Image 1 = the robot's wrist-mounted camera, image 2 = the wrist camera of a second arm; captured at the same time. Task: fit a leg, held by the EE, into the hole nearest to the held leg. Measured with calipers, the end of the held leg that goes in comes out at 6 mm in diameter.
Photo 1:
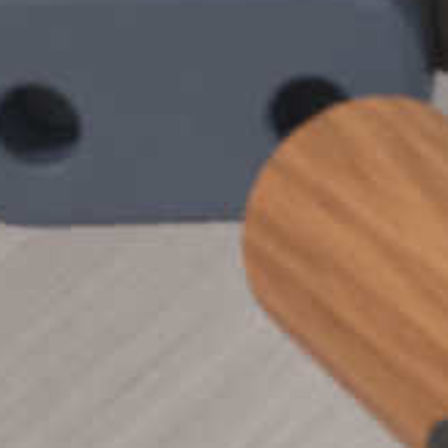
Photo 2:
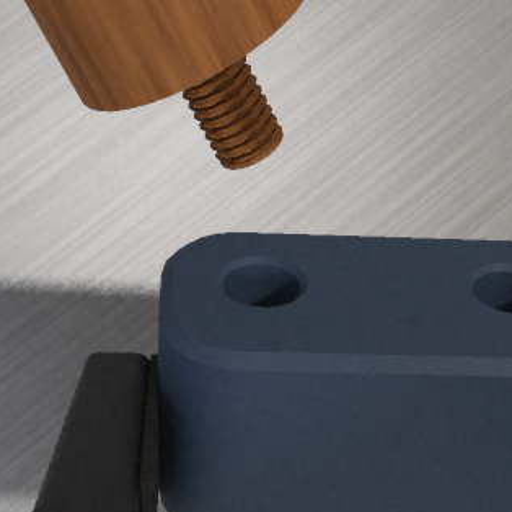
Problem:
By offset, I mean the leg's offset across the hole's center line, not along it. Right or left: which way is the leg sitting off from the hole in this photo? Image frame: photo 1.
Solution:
right
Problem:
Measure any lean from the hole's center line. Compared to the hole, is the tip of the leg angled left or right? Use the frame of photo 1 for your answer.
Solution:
Left.
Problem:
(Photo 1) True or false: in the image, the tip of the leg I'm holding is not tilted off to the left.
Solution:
False
